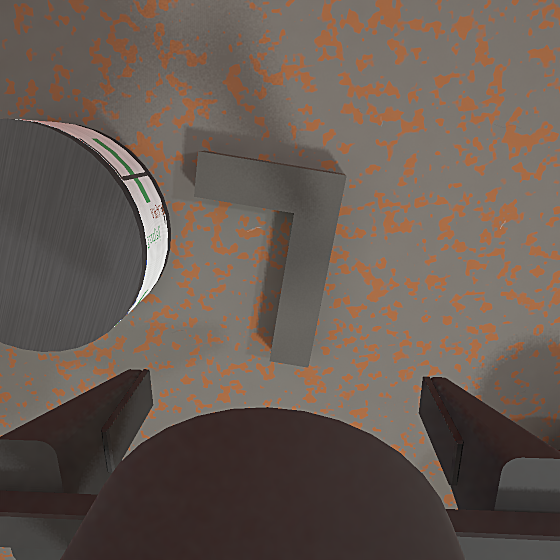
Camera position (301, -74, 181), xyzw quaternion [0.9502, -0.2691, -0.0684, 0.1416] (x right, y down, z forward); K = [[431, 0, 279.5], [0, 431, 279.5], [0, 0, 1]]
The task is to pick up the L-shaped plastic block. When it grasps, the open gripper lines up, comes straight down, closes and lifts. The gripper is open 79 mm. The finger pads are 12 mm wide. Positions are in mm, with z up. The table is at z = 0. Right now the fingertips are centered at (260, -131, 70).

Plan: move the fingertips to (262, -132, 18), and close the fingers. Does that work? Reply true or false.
false

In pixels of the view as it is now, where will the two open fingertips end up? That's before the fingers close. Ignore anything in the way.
(199, 319) and (393, 323)

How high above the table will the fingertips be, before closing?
18 mm

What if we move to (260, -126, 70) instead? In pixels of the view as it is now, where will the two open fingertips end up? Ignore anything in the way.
(143, 375) and (413, 382)

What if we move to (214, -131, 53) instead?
(67, 417) and (287, 424)

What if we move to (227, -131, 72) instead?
(66, 436) and (321, 445)
